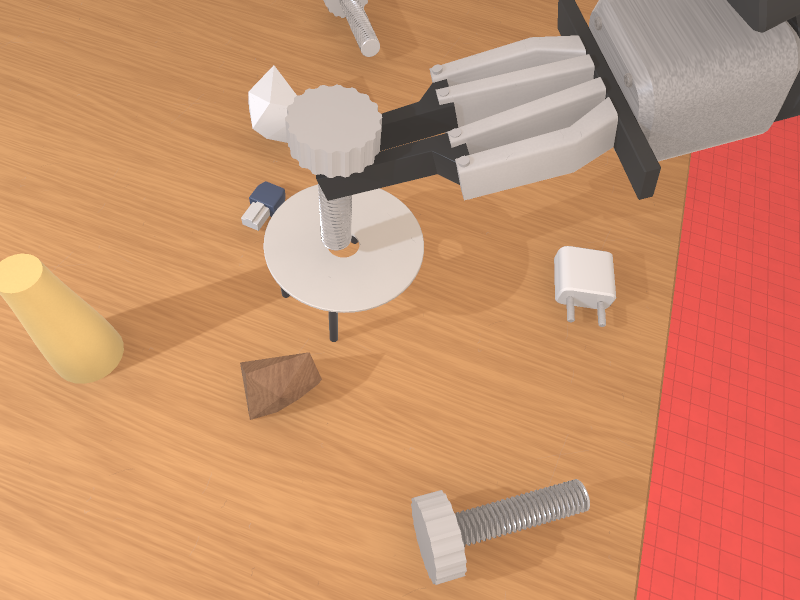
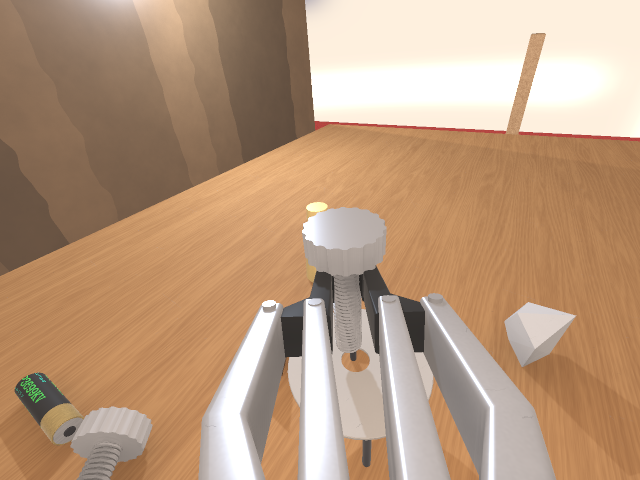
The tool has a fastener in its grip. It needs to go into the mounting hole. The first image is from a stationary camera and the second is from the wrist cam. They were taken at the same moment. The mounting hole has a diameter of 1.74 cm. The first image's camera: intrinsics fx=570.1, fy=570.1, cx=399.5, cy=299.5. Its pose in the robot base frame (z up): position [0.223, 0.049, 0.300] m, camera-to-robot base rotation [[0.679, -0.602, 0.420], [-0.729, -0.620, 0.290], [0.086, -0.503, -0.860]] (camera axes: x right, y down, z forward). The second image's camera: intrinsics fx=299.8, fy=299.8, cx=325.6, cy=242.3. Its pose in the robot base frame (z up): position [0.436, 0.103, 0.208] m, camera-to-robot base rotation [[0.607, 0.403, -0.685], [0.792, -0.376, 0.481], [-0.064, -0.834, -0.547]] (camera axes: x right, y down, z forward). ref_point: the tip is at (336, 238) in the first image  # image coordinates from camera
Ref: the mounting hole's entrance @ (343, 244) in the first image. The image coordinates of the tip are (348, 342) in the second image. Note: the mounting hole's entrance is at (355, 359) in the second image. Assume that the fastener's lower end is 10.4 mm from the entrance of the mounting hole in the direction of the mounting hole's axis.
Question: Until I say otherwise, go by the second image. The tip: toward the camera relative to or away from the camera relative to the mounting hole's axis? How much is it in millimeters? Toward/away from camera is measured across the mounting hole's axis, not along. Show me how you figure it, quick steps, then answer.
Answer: The second image: tip at (348, 342), mounting hole at (355, 359)
The first image: tip at (336, 238), mounting hole at (343, 244)
Let g be the gap along the axis, d the offset away from the second image's camera, and s the offset to the right in the second image
s ≈ -3.8 mm
In the second image it looks 9.2 mm out along the axis: 0.58 g + 0.81 d + 0.01 s = 9.2
In the first image it looks -3.7 mm across the axis (right is positive): -1.0 d - 0.07 s = -3.7
Solving: g = 10.4 mm, d = 4.0 mm
So: 4.0 mm away
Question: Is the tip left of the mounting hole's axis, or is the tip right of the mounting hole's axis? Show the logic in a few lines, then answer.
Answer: Tip at (348, 342), mounting hole at (355, 359)
Gap along the axis ≈ 10.4 mm
Pushed straight in, it lands at (349, 353)
Its miss has a component of 6.1 px left
Scale that way ≈ 1.62 px/mm
Offset = 6.1 / 1.62 = 3.8 mm
So: Left
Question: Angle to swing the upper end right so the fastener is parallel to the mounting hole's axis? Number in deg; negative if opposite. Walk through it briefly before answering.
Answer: Tip at (348, 342)
50 mm back along its center line: (346, 279)
If it were straight, that would be at (346, 279)
The difference has a component of 0.7 px left
At about 1.95 px/mm, that's 0.7 / 1.95 = 0.4 mm
Its upper end leans asin(0.4 / 50) = 0° that way
So: 0
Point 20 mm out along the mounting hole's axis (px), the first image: (343, 221)
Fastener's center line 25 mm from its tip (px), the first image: (335, 208)
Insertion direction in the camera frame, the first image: [-0.09, 0.50, 0.86]
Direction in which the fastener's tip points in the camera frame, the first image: [-0.09, 0.50, 0.86]
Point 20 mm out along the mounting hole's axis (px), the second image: (355, 337)
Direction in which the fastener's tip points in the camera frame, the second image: [0.07, 0.83, 0.55]
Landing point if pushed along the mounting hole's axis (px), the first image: (336, 250)
